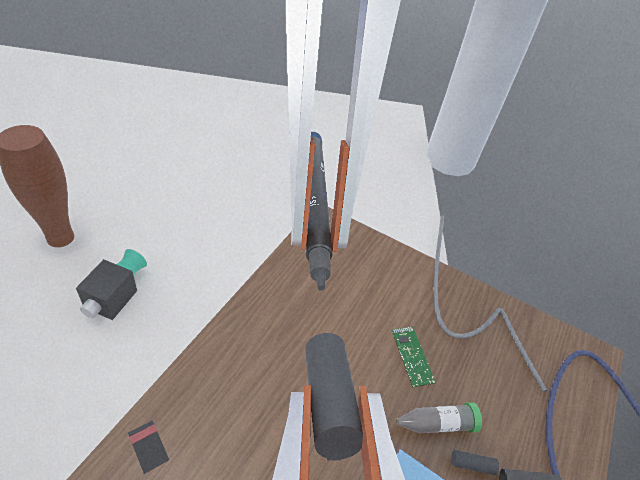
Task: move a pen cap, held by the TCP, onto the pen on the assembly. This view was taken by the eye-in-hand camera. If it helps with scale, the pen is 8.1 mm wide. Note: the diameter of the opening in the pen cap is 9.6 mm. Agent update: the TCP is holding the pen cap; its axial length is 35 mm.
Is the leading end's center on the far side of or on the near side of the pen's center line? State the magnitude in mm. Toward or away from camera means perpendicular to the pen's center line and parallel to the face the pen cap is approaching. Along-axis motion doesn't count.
far side, 4 mm

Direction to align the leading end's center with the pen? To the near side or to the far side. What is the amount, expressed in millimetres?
near side, 4 mm

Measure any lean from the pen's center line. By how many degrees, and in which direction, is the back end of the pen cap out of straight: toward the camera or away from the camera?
9°, toward the camera

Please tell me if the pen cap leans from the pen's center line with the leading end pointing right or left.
left

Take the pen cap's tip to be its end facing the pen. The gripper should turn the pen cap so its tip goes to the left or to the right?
So the tip goes to the right.

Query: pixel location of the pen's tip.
(321, 288)

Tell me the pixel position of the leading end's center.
(325, 347)

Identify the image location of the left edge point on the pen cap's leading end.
(305, 350)

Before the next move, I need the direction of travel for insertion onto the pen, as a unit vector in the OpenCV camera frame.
[-0.04, -0.62, 0.78]

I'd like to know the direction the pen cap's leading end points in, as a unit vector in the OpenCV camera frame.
[-0.10, -0.49, 0.87]

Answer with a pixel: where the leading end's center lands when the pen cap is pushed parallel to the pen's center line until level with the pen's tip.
(321, 295)
